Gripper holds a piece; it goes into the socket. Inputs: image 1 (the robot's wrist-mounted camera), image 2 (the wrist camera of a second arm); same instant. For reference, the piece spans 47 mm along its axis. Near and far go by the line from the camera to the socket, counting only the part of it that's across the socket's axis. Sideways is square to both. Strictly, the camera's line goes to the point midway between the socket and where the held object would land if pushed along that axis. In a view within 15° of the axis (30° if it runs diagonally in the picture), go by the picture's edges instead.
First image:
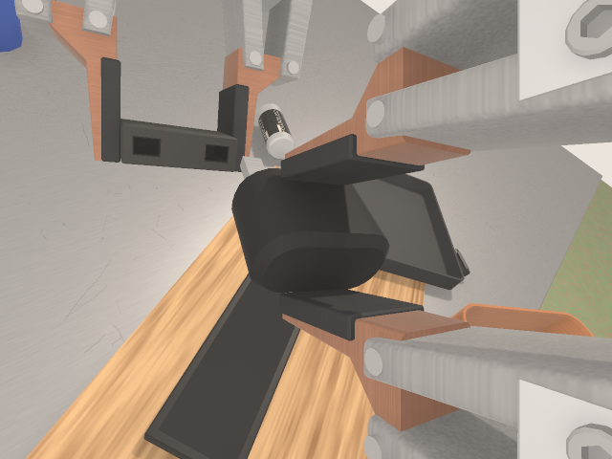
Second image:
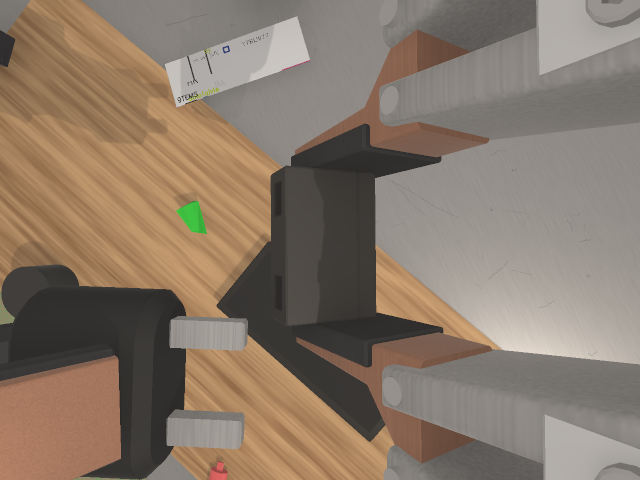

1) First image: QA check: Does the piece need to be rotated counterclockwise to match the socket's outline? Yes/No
Yes

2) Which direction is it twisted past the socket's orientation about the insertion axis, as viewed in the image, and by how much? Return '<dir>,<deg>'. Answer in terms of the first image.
clockwise,2

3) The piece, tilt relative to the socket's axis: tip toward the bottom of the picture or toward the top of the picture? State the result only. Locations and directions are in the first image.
Up

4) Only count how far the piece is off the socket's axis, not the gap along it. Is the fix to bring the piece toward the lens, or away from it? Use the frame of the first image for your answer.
Toward the lens, 29 mm.

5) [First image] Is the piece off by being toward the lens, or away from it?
Away from the lens, 29 mm.
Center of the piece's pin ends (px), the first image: (279,165)
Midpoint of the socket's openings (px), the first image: (183,150)
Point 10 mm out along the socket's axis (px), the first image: (189,155)
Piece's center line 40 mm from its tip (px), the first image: (317,250)
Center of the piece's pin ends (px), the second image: (244,382)
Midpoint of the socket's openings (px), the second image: (277,245)
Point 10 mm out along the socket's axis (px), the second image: (235,245)
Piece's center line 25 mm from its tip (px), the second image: (136,377)
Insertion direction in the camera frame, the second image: [0.91, 0.00, 0.41]
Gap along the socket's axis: 0.8 cm
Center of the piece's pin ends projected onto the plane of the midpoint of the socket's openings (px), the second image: (277,377)
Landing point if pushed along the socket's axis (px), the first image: (271,161)

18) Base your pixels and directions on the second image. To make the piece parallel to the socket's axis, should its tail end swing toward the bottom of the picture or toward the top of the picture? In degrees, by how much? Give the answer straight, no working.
Down, 7°
